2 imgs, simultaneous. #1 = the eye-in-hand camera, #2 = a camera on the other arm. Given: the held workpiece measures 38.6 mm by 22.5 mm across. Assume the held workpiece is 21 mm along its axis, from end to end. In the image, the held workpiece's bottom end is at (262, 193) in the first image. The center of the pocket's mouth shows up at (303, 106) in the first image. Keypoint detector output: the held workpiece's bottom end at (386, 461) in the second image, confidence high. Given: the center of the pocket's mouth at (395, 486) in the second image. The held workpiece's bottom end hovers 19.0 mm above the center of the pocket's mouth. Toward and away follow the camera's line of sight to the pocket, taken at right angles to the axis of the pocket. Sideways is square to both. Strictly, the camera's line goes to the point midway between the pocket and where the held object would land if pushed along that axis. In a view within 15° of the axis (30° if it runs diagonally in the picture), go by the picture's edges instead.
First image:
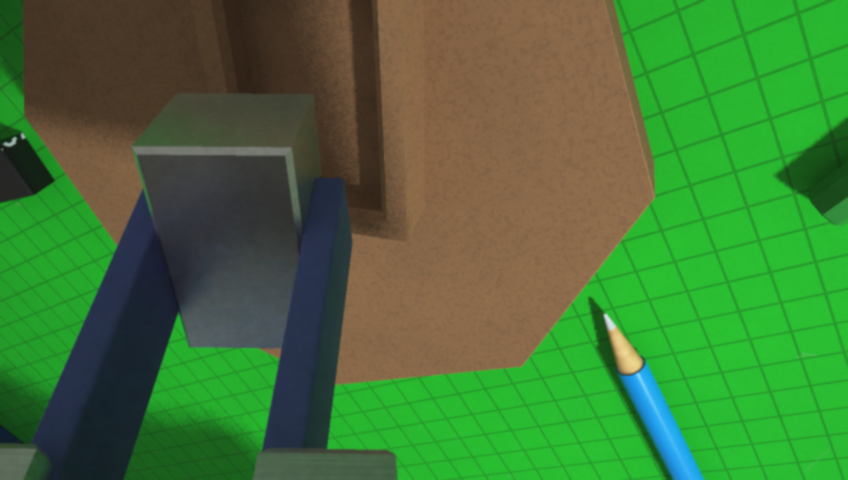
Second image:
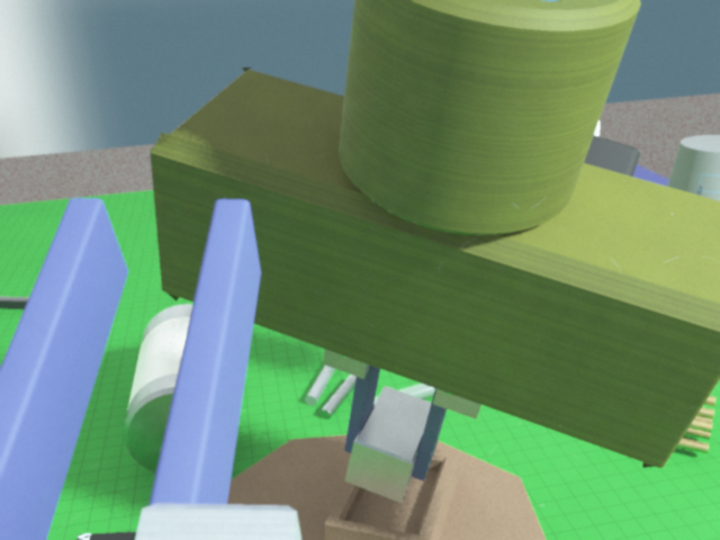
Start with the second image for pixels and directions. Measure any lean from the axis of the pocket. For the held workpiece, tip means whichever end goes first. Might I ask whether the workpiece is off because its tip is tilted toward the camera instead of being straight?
No

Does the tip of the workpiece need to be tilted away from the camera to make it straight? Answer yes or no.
no

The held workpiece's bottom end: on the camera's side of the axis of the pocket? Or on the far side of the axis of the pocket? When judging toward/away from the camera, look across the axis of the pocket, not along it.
camera's side

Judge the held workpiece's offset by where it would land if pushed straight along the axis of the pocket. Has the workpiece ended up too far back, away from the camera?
No
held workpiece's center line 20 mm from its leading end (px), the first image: (234, 258)
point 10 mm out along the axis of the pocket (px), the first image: (280, 128)
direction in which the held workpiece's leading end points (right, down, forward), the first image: [0.02, -0.57, 0.82]
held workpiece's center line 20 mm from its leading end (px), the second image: (397, 422)
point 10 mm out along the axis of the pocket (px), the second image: (394, 466)
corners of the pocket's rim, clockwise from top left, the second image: (377, 447), (442, 458), (416, 531), (343, 517)
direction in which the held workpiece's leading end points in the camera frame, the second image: [-0.19, 0.87, 0.46]
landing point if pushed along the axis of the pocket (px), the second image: (388, 500)
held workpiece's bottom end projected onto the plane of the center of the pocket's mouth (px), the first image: (305, 146)

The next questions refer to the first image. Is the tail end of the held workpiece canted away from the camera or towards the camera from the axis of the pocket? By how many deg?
towards, 10°

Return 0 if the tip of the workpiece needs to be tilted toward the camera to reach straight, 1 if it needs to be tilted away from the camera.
0
